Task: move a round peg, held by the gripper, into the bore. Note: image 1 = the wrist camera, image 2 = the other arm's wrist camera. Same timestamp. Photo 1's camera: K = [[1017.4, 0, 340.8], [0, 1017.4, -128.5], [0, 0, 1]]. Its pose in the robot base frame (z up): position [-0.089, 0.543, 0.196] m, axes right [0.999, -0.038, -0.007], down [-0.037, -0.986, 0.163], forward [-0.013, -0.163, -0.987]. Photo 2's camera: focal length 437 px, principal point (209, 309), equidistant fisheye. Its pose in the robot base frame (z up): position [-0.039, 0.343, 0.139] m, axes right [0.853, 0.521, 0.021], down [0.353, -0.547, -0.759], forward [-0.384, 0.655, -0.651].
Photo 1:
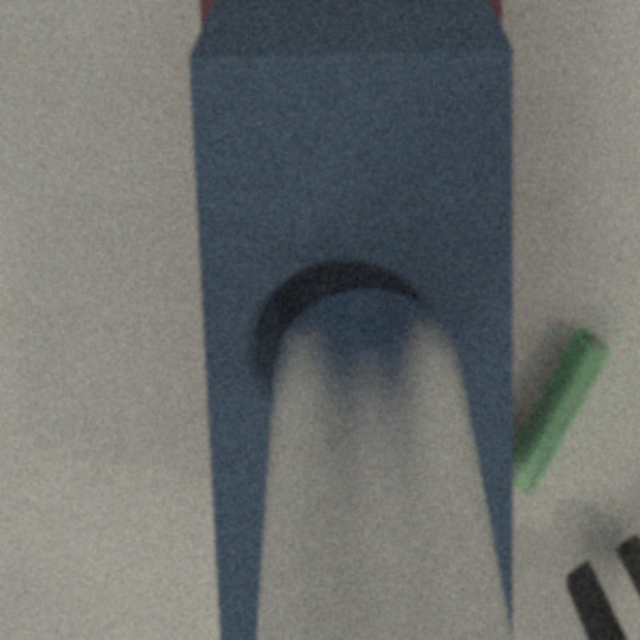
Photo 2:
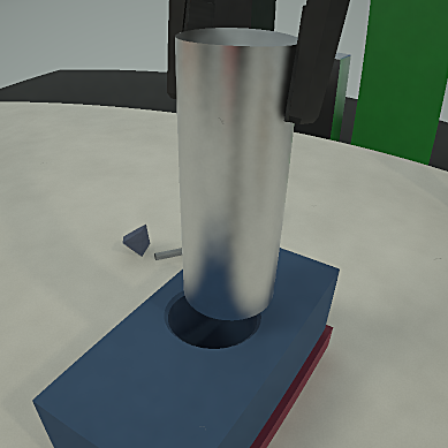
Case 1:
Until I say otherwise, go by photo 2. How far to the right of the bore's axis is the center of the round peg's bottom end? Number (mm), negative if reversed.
+4.8
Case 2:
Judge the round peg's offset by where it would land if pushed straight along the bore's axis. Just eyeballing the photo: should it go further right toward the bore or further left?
It should go further left.
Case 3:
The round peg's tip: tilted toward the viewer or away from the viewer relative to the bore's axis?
Away
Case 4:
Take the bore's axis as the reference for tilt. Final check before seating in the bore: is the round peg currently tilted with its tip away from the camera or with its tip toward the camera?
It is tilted with its tip 4° away from the camera.
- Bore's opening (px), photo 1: (344, 348)
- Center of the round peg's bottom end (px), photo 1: (367, 370)
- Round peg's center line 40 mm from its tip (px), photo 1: (382, 613)
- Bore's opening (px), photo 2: (212, 314)
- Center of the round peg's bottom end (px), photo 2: (228, 288)
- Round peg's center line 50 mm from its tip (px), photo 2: (235, 140)
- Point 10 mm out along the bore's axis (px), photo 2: (213, 290)
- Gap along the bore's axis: 10.3 mm
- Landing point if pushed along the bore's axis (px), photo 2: (227, 312)
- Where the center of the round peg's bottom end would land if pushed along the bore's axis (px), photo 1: (366, 329)
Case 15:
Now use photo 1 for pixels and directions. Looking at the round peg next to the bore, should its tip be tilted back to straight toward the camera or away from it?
Its tip should be tilted back away from the camera.
